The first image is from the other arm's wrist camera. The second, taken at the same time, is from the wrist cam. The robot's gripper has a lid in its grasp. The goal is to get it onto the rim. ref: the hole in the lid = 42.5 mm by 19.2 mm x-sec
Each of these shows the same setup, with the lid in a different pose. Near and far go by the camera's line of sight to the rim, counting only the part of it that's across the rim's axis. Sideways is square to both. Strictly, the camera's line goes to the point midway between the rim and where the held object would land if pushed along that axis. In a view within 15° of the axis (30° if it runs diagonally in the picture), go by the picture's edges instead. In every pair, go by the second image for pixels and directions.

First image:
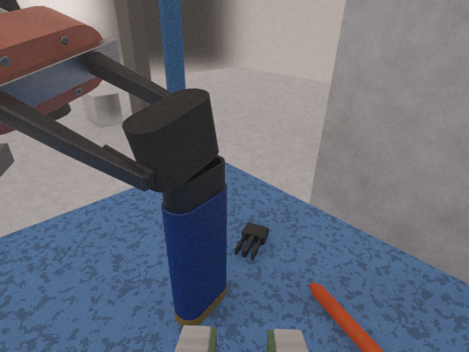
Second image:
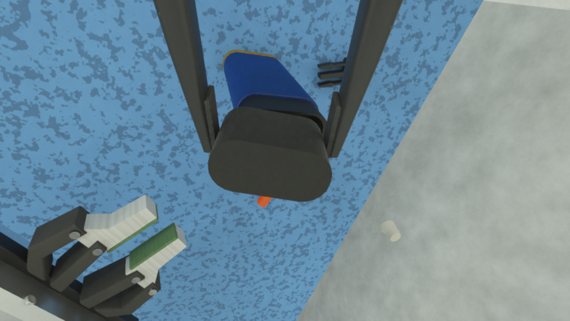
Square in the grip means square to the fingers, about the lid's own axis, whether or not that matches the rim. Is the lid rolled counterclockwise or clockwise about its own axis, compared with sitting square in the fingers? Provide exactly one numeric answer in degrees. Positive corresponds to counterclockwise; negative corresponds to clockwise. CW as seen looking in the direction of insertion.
-8.4
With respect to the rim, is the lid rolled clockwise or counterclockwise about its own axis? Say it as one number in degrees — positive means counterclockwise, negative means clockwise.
-0.8
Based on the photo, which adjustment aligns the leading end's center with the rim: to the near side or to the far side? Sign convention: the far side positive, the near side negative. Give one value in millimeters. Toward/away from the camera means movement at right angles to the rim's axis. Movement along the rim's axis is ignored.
4
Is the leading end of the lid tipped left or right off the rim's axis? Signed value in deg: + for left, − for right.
-10.8
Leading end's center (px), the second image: [272, 134]
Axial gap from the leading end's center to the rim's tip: 5 mm

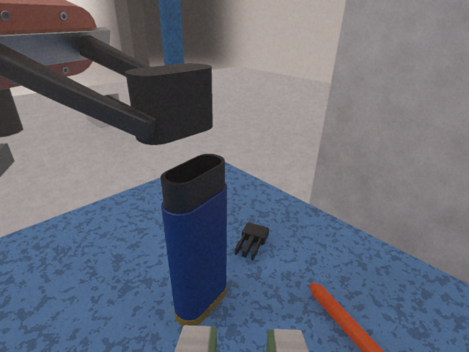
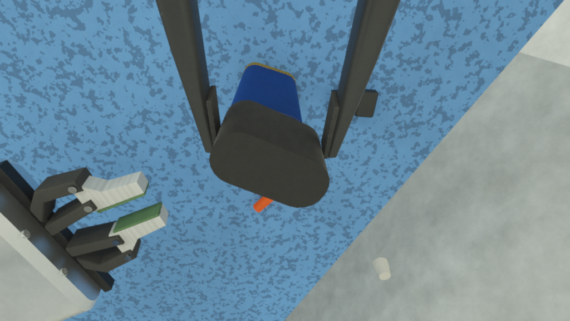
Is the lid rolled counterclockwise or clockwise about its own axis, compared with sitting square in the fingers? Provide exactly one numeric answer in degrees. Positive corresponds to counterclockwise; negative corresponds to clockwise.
-22.6
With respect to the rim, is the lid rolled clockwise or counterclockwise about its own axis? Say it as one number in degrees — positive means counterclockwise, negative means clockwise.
-7.4
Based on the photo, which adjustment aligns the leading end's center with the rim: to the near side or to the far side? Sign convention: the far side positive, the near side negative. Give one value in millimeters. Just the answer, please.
13
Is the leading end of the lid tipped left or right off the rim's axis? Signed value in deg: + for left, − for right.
0.0
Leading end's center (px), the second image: [272, 134]
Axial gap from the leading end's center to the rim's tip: 18 mm

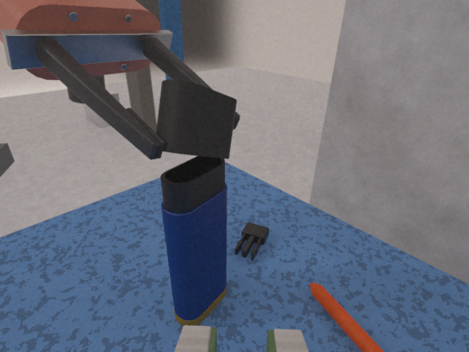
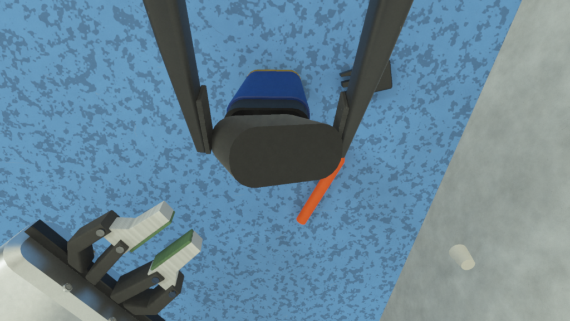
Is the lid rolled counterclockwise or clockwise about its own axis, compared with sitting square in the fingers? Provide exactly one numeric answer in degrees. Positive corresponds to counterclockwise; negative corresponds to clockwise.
1.9
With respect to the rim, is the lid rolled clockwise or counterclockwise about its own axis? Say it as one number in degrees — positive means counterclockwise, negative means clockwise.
-2.4
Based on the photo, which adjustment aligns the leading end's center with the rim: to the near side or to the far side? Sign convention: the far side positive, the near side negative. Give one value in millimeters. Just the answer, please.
-3
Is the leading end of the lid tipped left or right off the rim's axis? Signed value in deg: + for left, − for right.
21.5
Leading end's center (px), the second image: [260, 138]
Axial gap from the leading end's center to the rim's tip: 10 mm

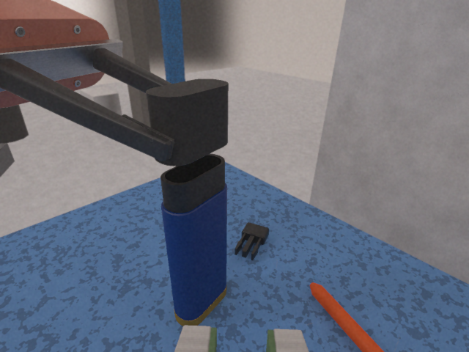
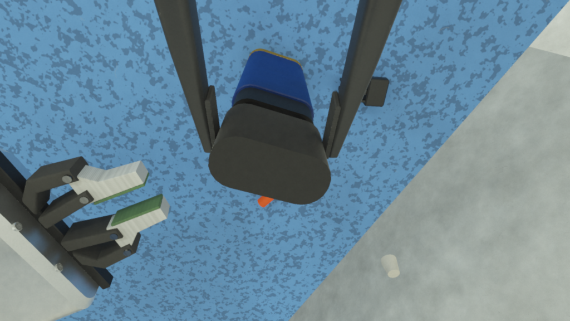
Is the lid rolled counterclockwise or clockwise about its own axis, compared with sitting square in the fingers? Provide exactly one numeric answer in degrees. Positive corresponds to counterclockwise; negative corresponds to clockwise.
-15.0
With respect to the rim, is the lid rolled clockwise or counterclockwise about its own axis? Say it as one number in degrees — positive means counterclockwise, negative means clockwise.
0.0
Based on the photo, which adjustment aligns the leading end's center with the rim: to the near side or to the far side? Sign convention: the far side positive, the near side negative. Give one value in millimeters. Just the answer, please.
0
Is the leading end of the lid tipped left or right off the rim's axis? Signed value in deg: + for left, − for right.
0.1
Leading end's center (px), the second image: [272, 134]
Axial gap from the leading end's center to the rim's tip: 11 mm

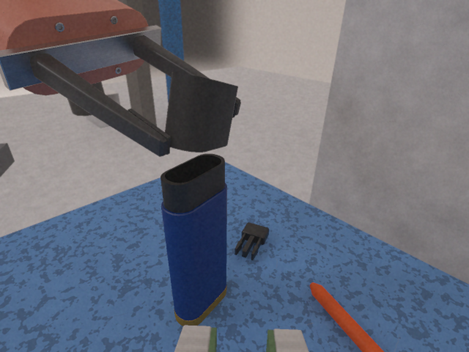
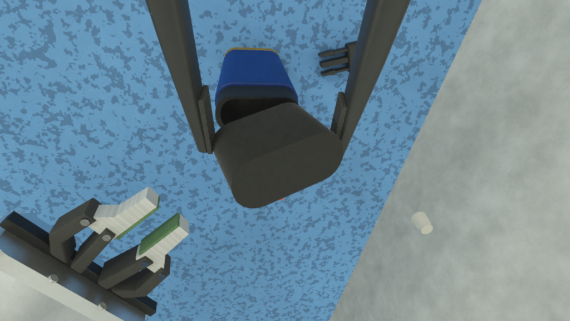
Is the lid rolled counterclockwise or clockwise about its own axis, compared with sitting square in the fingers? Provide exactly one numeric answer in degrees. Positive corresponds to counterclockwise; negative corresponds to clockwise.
14.8
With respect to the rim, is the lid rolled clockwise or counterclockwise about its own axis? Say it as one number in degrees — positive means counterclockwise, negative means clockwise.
14.8
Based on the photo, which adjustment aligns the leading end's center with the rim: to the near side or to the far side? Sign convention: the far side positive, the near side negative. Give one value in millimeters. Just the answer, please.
-3
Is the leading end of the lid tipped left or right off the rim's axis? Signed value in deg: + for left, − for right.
16.1
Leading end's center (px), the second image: [261, 134]
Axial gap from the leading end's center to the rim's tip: 15 mm

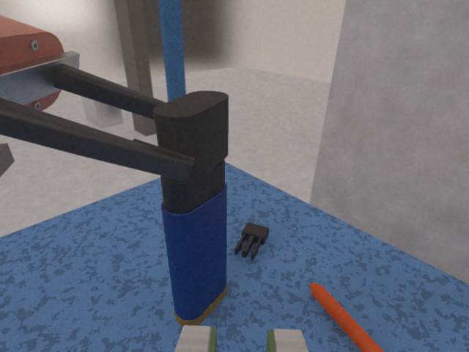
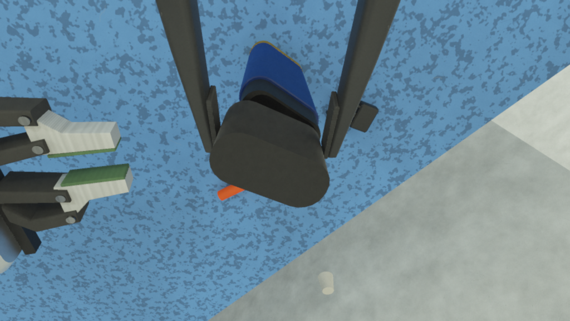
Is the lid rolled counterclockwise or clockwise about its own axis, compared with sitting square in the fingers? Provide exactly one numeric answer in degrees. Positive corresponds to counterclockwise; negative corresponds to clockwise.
-22.1
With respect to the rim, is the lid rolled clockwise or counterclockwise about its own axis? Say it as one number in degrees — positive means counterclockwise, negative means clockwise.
10.5
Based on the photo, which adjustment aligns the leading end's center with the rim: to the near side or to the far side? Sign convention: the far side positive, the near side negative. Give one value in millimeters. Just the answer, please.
-2
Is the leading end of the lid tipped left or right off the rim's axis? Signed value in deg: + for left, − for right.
-1.4
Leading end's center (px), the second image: [272, 134]
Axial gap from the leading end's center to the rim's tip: 5 mm
